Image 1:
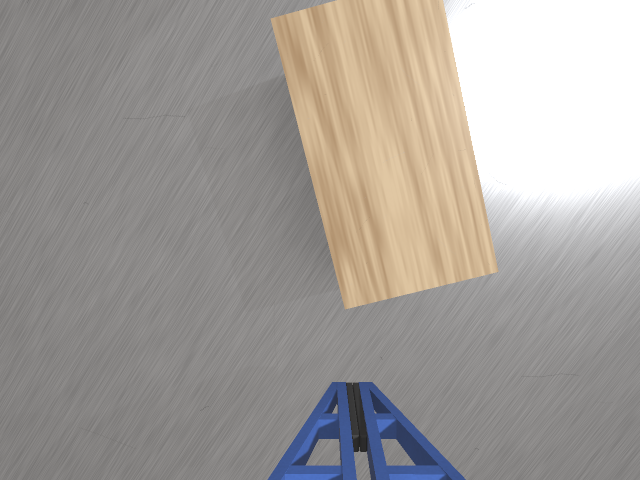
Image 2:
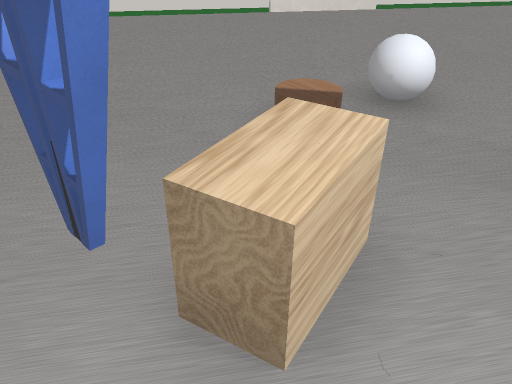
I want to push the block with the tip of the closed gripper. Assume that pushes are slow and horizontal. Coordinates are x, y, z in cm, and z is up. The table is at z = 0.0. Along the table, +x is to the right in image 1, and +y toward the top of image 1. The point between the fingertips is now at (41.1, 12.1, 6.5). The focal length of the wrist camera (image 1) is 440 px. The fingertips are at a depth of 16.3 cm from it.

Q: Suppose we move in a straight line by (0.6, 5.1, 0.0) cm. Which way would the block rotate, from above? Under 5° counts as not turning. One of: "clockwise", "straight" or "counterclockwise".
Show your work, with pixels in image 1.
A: The push goes from (352, 388) to (370, 253).
In image 1, it goes mostly up.
The center of mass is at (375, 155). Projected to the push's height, it's at (385, 151).
The push's line passes through the center of mass.
Pushing up, through the center of mass, slides it with almost no turn.
Answer: straight
